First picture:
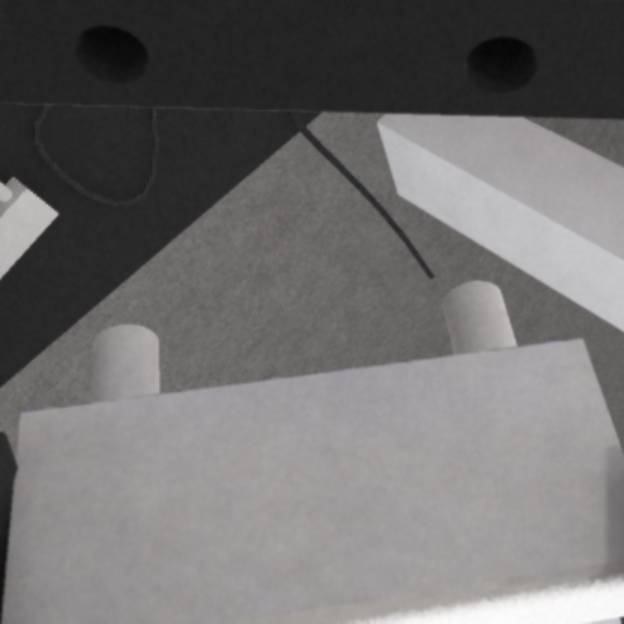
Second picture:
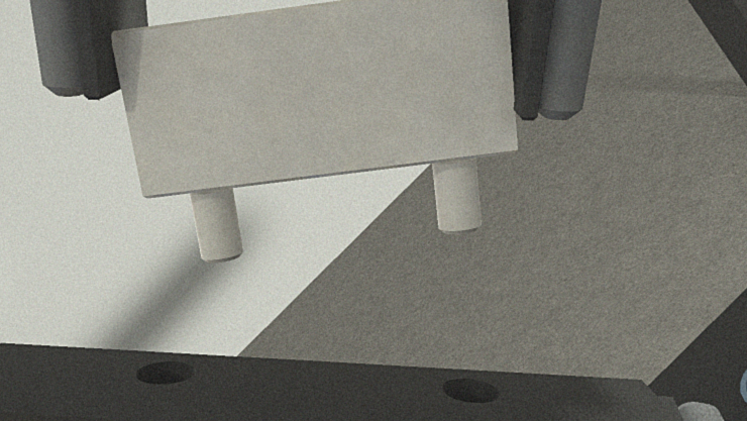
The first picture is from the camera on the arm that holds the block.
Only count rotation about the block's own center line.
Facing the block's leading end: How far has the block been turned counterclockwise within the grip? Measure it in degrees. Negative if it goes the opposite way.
0
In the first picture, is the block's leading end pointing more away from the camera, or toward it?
away
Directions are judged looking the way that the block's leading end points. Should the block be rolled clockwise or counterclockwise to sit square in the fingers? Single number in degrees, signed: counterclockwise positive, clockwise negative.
0
